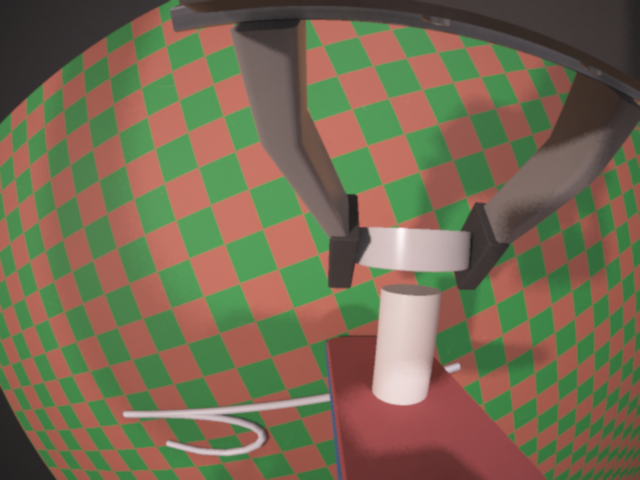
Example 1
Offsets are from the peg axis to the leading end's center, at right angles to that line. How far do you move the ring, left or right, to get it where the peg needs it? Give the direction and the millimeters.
1 mm right
